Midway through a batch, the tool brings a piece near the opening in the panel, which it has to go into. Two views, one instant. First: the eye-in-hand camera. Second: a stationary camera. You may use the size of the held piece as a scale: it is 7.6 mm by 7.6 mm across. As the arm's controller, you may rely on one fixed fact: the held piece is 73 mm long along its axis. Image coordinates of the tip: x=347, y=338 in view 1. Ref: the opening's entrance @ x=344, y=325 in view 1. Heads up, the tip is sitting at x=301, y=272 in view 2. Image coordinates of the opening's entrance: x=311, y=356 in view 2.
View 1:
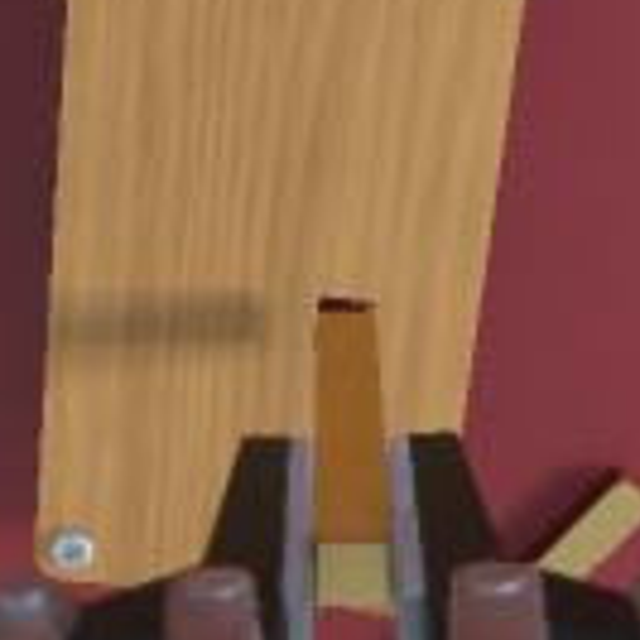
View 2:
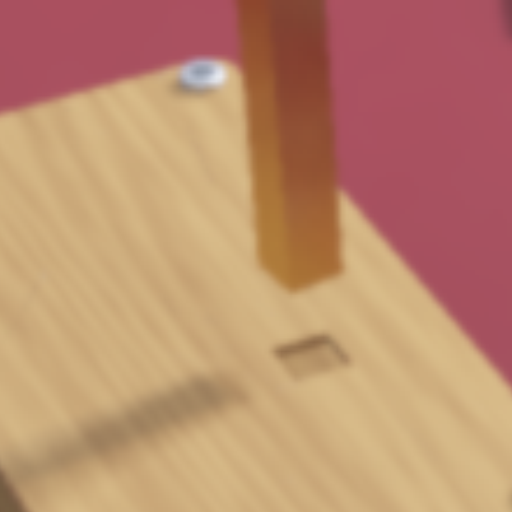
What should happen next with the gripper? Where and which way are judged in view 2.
Turn the piece 8 deg clockwise, as seen from its rear end. Move the piece 1.6 mm closer to the camera. Then guide it straight in.
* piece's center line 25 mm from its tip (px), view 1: x=348, y=401
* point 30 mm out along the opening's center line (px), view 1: x=345, y=395
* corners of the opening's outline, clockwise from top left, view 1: x=319, y=296, x=374, y=301, x=368, y=354, x=313, y=348
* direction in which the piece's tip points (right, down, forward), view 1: [0.04, -0.33, 0.94]
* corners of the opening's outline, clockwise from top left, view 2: x=269, y=349, x=327, y=331, x=353, y=363, x=295, y=382
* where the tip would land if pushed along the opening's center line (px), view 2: x=307, y=349
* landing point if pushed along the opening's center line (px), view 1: x=346, y=314
